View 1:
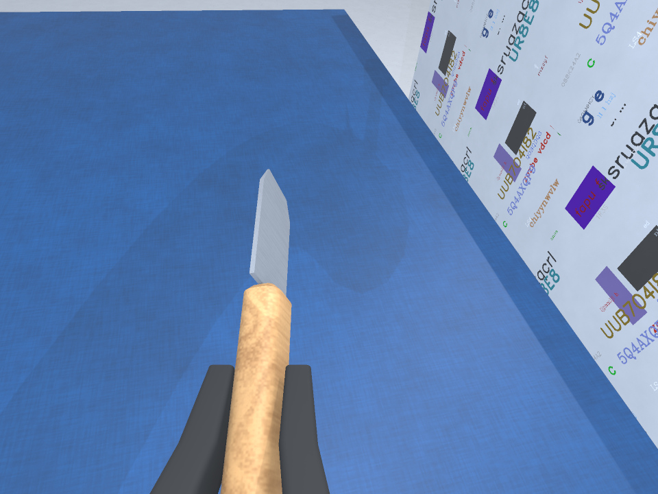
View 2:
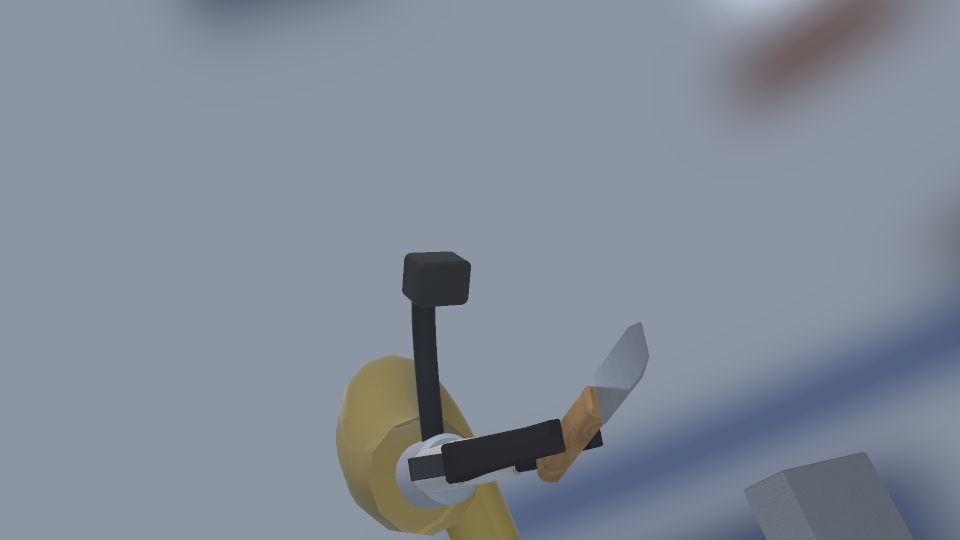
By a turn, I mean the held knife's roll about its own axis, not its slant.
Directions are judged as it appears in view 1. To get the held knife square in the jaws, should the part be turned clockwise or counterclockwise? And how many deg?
16 degrees clockwise

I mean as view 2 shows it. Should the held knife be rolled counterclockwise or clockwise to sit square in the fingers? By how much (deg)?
16 degrees counterclockwise

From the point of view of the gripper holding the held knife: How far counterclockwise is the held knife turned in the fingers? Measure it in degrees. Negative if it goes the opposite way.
+16

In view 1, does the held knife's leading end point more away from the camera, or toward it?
away
